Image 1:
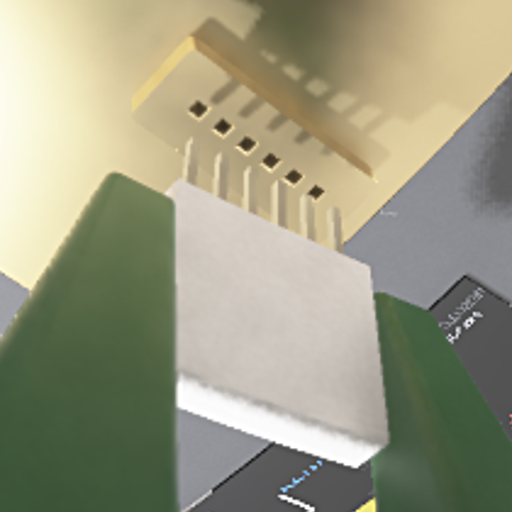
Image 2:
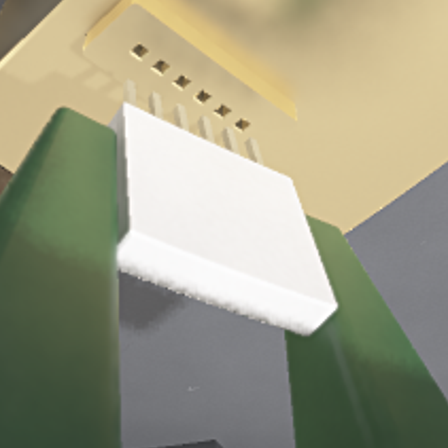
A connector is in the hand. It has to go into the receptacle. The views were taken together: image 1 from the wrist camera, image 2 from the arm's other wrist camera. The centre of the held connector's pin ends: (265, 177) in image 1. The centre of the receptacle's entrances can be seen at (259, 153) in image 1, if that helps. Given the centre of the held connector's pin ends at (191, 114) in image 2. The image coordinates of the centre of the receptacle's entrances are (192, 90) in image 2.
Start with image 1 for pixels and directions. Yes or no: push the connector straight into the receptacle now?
No. Swing the connector's rear end 9 deg right and 7 deg toward the camera, pivoting on its tip. Roll it 10 deg clockwise, as seen from its rear end. Then slide it straight in.
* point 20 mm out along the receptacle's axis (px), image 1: (286, 259)
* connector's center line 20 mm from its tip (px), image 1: (263, 317)
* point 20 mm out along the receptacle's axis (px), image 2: (186, 202)
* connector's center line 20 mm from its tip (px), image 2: (211, 214)
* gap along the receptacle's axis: 4.9 mm
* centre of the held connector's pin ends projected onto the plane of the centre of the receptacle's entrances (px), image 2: (192, 89)
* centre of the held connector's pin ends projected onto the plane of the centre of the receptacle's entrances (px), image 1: (259, 155)

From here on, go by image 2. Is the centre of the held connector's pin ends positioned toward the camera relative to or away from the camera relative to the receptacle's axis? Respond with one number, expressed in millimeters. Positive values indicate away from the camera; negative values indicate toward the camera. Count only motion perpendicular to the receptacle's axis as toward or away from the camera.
-0.2
